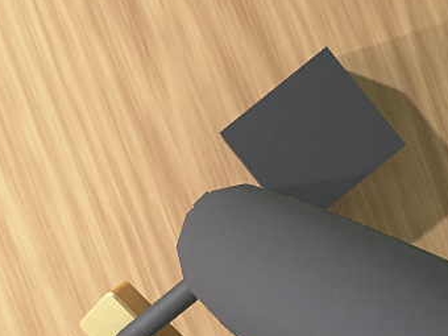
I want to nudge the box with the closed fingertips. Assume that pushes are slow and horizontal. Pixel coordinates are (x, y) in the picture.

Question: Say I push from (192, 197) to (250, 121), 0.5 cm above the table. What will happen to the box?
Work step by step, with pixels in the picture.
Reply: In the picture, it goes mostly up.
The center of mass is at (311, 142).
The push's line passes left of the center of mass.
Pushing up, left of the center of mass, turns it clockwise.
Answer: It slides, and turns clockwise by about 25° (seen from above).
